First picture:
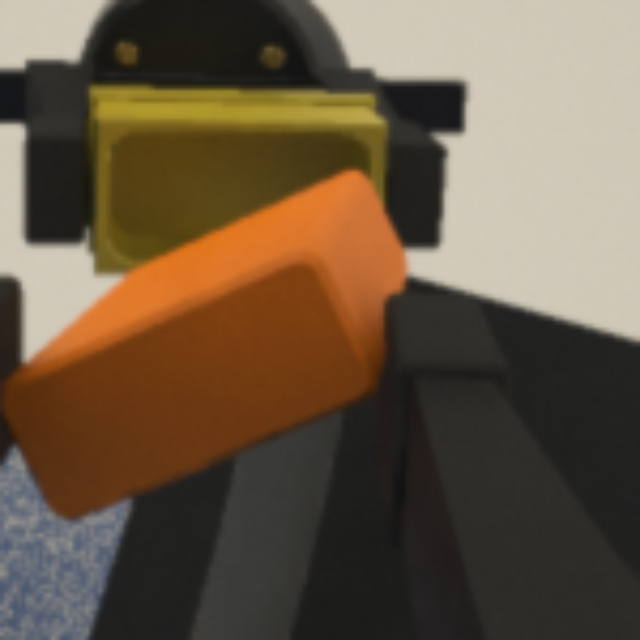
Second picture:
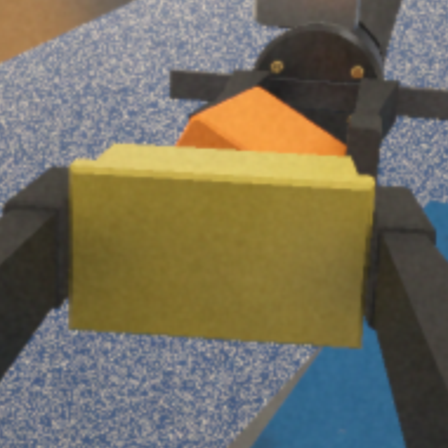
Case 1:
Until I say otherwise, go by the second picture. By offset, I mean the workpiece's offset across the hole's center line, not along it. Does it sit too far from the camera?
Yes.

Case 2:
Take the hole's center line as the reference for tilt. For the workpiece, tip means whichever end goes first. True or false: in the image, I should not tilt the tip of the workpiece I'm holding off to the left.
True

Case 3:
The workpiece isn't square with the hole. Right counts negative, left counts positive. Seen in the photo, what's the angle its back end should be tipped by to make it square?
15°

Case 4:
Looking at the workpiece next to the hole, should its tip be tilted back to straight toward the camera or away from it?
Its tip should be tilted back toward the camera.
